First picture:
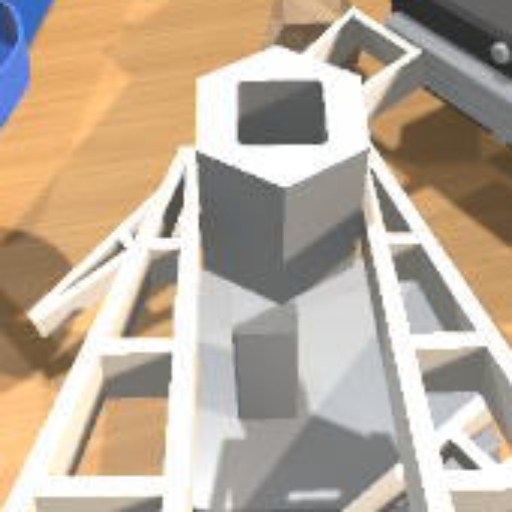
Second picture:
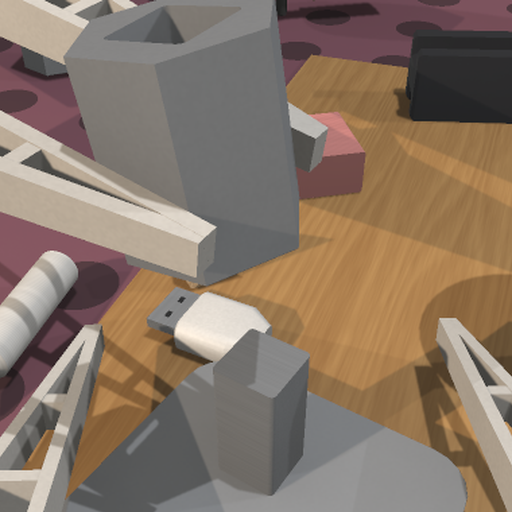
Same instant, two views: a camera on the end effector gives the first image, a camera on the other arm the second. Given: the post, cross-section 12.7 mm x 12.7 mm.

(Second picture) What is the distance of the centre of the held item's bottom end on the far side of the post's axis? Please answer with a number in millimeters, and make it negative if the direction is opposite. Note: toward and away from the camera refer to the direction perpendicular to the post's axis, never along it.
1.4
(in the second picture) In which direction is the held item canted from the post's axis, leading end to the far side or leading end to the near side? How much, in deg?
Near side, 3.4 deg
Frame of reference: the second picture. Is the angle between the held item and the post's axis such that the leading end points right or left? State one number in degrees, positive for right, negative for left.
8.2
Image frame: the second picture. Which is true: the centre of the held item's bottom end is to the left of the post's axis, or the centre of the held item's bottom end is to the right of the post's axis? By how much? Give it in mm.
Left, 6.8 mm
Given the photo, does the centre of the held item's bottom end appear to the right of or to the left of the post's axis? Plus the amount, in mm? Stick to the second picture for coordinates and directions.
Left, 6.8 mm
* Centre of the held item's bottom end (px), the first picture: [276, 233]
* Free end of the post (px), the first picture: [264, 307]
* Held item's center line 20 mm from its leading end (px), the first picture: [279, 157]
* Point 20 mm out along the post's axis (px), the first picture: [261, 235]
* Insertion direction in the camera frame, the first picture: [0.04, 0.76, 0.64]
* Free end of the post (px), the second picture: [261, 361]
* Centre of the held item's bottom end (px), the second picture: [216, 231]
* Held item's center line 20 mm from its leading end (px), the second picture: [189, 103]
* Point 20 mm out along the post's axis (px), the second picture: [262, 270]
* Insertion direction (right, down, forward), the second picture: [0.01, 0.74, 0.67]
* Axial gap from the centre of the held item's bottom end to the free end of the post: 26.6 mm
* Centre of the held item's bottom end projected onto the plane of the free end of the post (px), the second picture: [222, 356]
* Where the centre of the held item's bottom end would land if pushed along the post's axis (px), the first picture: [279, 333]
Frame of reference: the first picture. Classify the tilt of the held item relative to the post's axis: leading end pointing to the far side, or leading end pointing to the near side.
Far side
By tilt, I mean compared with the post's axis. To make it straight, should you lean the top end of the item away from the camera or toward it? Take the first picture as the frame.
away
